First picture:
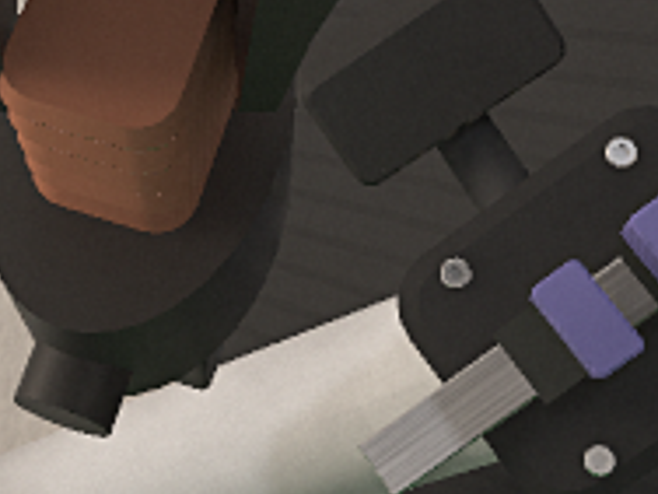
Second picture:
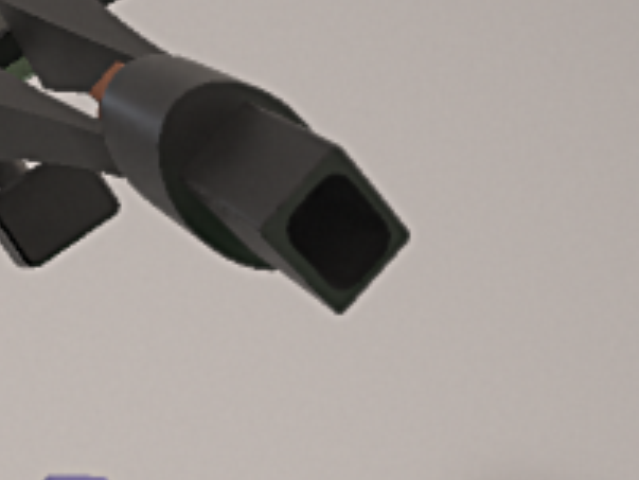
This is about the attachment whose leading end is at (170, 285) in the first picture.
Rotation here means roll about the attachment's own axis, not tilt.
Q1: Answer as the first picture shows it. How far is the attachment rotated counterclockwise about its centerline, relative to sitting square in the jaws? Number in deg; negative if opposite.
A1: -19
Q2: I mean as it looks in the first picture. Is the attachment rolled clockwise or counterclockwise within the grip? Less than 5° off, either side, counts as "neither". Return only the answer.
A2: clockwise
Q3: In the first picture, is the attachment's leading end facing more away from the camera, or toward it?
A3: away
